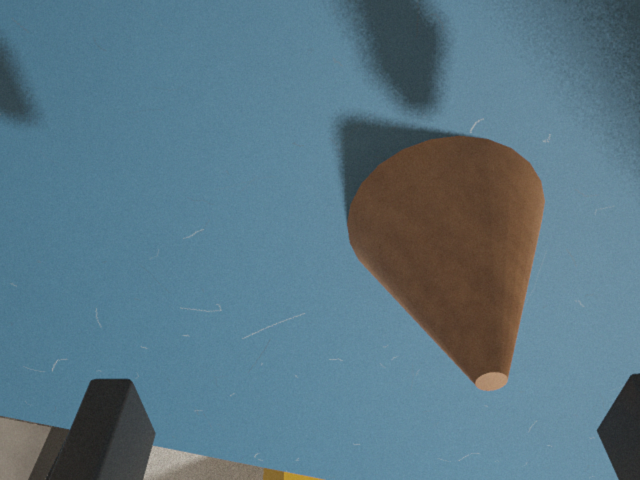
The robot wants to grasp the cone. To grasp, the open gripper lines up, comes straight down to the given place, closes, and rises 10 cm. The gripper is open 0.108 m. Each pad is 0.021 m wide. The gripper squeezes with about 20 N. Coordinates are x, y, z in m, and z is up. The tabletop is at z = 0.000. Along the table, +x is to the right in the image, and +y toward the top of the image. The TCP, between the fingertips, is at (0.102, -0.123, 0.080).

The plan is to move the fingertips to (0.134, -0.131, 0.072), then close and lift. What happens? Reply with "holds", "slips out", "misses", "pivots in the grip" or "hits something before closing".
misses

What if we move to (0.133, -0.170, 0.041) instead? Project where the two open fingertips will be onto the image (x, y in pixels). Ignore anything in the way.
(290, 383) and (600, 380)

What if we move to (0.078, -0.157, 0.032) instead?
(135, 339) and (445, 335)
